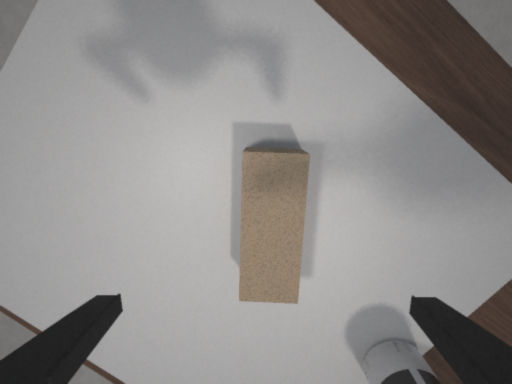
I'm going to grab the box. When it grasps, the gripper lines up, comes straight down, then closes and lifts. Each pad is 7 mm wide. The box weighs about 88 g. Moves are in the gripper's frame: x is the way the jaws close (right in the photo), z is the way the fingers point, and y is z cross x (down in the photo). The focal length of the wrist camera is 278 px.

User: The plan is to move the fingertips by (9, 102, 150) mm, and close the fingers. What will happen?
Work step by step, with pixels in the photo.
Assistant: Open fingertips: (221, 299) and (326, 300)
Their height above the table: 32 mm
Way in: clear.
Between the pads: nothing. They close 5 mm to the side of it.
Answer: The fingers miss it, and close on air.

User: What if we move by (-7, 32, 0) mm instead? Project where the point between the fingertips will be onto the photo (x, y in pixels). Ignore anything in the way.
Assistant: (245, 377)

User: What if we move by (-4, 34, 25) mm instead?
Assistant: (255, 333)
